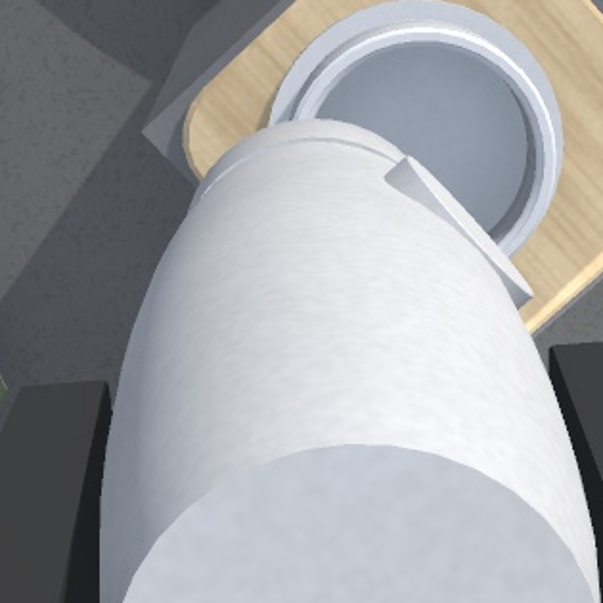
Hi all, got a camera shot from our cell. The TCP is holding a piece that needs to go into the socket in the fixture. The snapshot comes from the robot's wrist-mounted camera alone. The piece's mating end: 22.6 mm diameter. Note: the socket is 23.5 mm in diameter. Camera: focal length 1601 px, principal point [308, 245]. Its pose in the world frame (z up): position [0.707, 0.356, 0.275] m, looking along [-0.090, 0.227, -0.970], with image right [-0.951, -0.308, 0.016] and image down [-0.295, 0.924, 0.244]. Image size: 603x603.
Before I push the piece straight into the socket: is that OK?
No. Shift the piece 11.4 mm right and 2.6 mm up in the image. Then slide it straight in.
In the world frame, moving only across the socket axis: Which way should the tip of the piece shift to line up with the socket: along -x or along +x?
-x
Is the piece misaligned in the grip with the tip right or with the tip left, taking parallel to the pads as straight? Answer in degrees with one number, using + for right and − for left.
-1
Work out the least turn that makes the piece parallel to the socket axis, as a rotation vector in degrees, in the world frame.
[0, 0, 0]
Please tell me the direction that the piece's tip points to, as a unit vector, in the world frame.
[0.01, 0.00, -1.00]
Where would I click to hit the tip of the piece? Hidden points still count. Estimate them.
[313, 244]
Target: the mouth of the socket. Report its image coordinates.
[421, 164]
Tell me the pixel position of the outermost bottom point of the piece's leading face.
[313, 361]
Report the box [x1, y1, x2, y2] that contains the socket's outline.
[305, 48, 537, 275]
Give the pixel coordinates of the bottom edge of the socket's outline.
[419, 276]
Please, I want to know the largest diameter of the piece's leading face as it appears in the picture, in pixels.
245 px
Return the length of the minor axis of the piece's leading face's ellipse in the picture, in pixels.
236 px
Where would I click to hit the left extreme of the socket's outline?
[305, 164]
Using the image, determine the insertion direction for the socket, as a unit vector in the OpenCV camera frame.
[-0.02, -0.24, 0.97]
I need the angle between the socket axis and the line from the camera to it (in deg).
12°
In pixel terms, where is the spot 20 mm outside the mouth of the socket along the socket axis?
[440, 208]
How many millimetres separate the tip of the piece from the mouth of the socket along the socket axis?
Can't tell exactly when looking along the axis: probably 17 to 35 mm. A side view would help.
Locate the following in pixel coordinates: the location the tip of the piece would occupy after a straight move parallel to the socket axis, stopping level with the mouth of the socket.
[308, 189]
